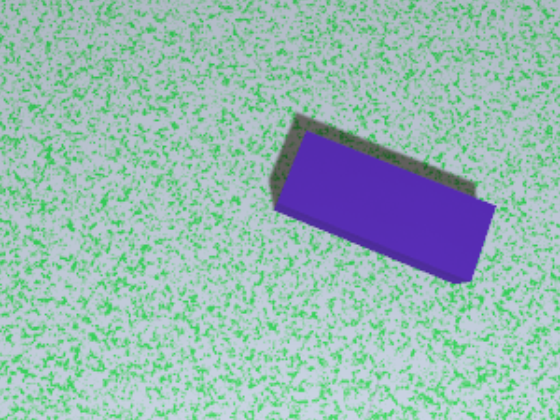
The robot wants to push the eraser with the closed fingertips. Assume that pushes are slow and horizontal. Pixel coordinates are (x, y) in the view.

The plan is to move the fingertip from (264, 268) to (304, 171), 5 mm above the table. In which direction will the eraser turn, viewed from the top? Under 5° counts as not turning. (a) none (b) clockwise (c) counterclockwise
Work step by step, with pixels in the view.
In the view, it goes mostly up.
The center of mass is at (381, 208).
The push's line passes left of the center of mass.
Pushing up, left of the center of mass, turns it clockwise.
Answer: b
